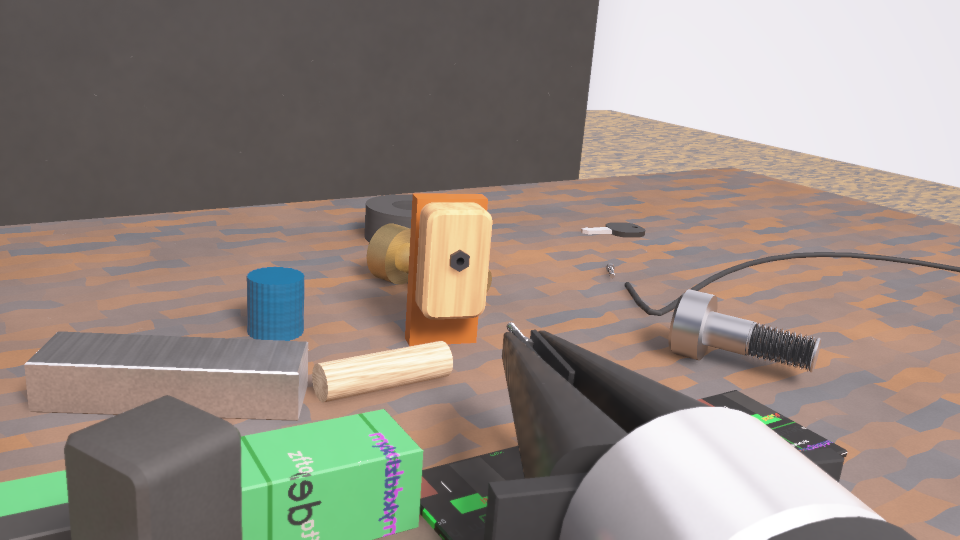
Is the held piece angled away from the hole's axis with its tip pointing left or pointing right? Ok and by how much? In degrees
Hard to tell from this view: somewhere between 15.0 deg left and 14.0 deg right. A closer look or another angle would help.

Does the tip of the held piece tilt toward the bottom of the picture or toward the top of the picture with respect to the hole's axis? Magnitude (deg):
Can't tell exactly from this view: somewhere between 20.0 deg up and 10.0 deg down. A closer look or another angle would help.

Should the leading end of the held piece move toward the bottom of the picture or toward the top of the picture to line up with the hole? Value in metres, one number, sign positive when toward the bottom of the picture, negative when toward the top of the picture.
-0.0024
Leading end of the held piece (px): (510, 326)
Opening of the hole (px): (460, 261)
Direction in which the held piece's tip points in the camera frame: [-0.31, -0.35, 0.88]
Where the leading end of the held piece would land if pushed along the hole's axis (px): (459, 267)
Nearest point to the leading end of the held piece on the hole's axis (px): (511, 319)
